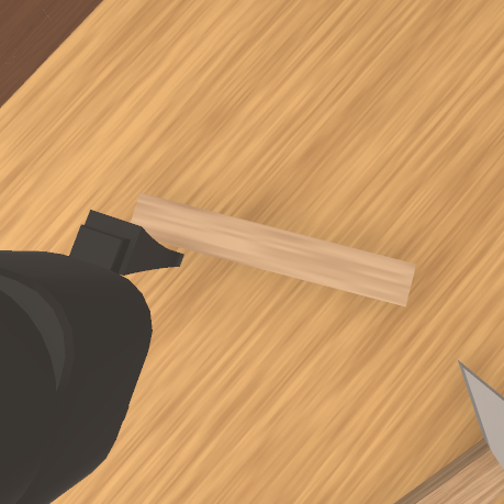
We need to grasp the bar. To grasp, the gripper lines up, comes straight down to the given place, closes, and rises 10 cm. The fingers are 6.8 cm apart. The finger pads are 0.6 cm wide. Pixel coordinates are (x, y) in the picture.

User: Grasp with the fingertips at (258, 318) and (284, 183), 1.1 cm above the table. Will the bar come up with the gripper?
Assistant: Yes
